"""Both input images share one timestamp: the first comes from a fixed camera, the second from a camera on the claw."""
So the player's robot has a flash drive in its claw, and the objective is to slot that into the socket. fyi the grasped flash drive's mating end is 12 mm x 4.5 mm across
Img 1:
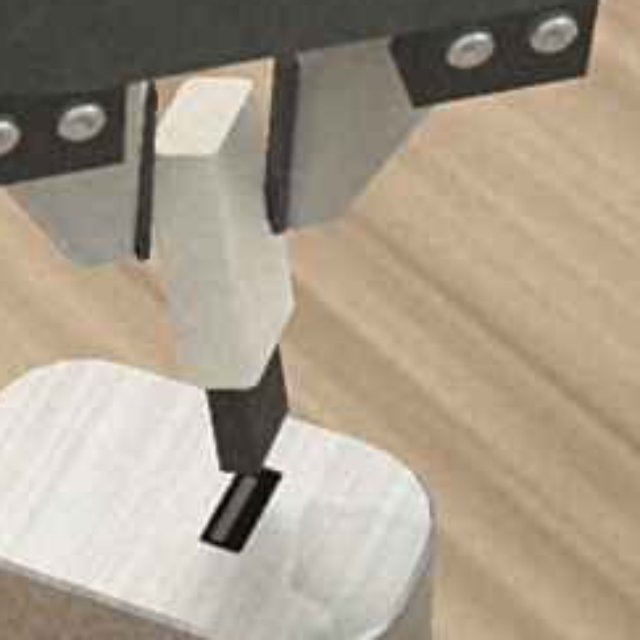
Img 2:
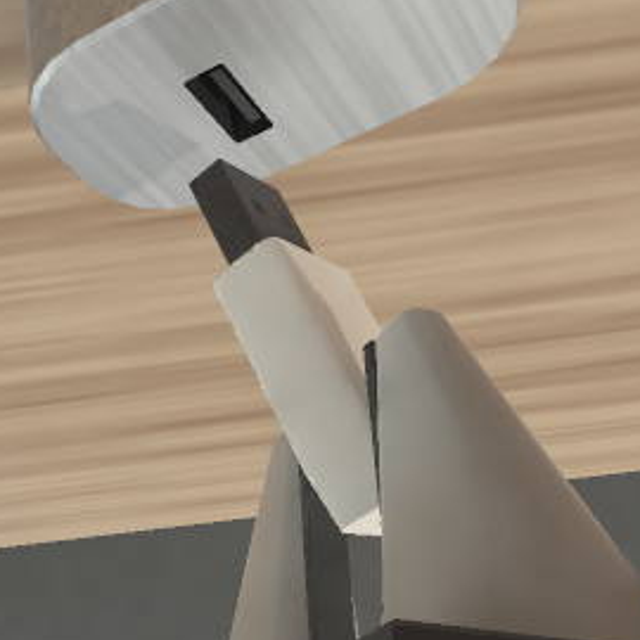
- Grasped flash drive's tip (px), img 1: (254,441)
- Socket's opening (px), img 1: (241,506)
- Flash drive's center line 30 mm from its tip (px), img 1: (213,197)
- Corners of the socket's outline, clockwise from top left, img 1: (243,459), (285,472), (239,555), (196,540)
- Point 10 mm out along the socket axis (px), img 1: (241,444)
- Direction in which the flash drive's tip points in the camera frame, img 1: [0.17, 0.86, 0.48]
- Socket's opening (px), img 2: (229,105)
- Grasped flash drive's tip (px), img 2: (234,186)
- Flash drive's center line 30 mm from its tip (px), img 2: (360,425)
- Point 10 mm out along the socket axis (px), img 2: (241,176)
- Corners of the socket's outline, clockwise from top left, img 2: (181,83), (222,62), (275,126), (236,144)
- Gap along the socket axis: 10.3 mm
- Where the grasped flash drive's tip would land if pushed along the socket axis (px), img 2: (222,113)
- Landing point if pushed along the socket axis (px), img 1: (255,506)
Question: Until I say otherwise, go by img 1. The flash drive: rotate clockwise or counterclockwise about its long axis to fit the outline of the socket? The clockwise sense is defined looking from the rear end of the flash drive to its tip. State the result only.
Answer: Clockwise
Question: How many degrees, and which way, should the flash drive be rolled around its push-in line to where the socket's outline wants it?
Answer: 8° clockwise.
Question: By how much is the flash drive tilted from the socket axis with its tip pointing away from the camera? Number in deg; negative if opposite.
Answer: -14
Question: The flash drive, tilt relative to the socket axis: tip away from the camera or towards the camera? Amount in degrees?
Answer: Towards, 14°
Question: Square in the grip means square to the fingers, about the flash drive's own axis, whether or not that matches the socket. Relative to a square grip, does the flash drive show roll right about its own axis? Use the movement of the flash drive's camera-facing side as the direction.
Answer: No
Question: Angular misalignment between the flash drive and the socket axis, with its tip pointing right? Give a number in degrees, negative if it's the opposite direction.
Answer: 8
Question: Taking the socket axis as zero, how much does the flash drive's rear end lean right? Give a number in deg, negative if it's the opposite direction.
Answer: -8
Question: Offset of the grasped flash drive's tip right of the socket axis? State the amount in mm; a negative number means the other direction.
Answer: 1.4
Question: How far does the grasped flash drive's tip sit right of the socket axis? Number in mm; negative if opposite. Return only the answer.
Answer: 1.4
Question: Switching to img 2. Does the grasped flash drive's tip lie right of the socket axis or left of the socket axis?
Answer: Left
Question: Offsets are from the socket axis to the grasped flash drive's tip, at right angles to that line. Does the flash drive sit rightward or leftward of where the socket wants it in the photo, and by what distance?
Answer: Leftward, 1.0 mm
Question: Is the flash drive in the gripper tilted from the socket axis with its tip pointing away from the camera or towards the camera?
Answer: Towards
